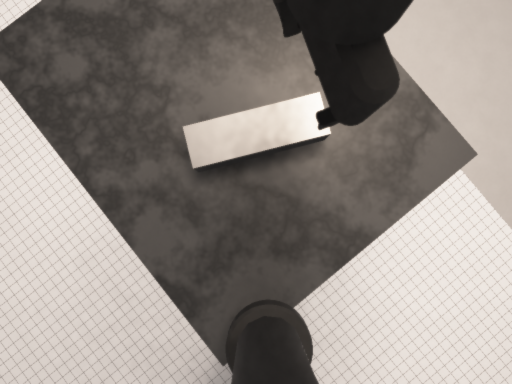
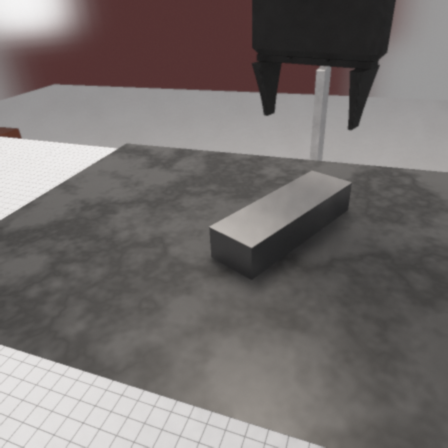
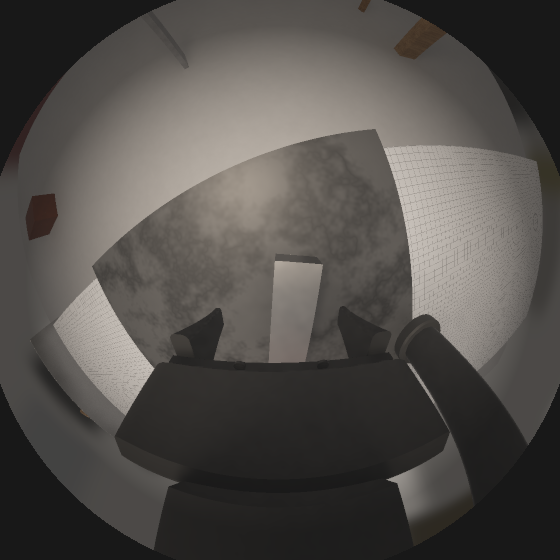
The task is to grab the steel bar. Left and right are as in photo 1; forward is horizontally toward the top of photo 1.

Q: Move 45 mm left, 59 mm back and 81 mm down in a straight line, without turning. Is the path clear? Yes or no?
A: No
